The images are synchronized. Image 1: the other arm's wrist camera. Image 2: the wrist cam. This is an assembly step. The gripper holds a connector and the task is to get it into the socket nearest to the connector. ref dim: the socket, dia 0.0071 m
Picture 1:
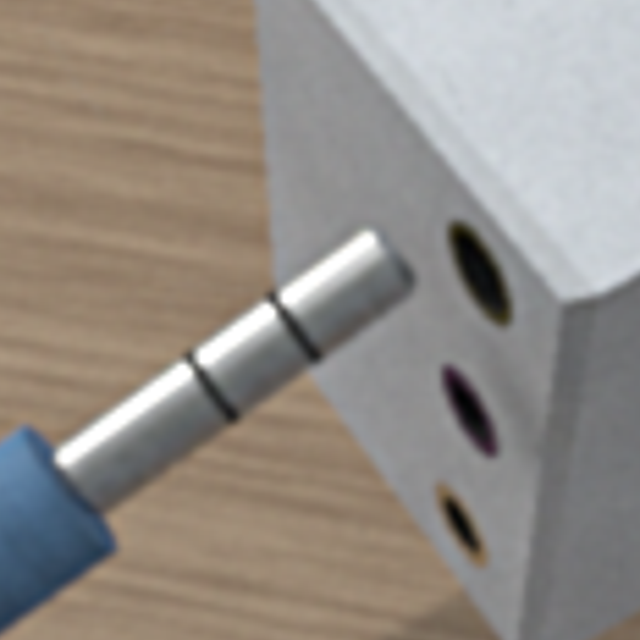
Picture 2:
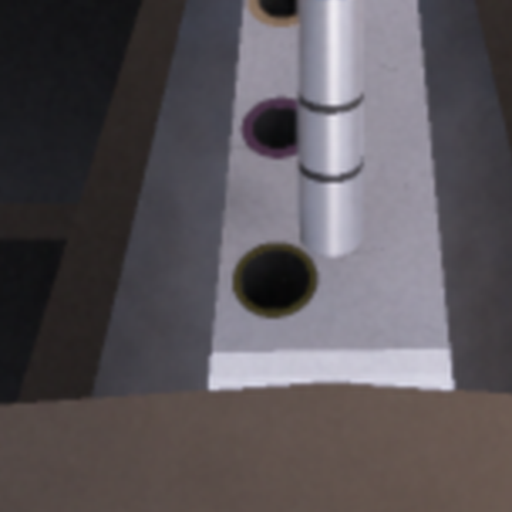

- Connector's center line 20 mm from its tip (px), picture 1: [180, 410]

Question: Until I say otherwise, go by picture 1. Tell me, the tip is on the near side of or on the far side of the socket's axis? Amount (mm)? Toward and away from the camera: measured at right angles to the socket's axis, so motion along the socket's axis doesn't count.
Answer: 4 mm to the far side

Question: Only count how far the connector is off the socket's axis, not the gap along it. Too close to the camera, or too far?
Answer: Too far.
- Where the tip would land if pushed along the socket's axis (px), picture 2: [331, 264]
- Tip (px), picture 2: [330, 244]
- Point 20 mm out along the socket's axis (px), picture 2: [266, 150]
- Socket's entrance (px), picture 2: [275, 279]
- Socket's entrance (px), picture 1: [480, 273]
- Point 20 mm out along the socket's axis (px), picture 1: [241, 395]
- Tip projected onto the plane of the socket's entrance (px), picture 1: [437, 234]
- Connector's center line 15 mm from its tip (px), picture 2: [330, 110]

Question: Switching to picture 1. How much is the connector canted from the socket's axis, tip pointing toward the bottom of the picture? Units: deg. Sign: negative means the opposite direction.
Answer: -9

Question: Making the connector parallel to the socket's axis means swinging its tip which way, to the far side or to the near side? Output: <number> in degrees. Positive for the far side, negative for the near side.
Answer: 17

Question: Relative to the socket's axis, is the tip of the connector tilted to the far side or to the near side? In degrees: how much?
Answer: 17° to the near side
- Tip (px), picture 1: [399, 253]

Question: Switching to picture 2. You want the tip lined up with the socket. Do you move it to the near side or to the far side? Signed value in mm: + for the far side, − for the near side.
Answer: -1

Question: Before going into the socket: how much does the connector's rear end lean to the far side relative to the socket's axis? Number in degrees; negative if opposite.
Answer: 19

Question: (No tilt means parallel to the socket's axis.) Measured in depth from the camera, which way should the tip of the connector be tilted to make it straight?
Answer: Away from the camera
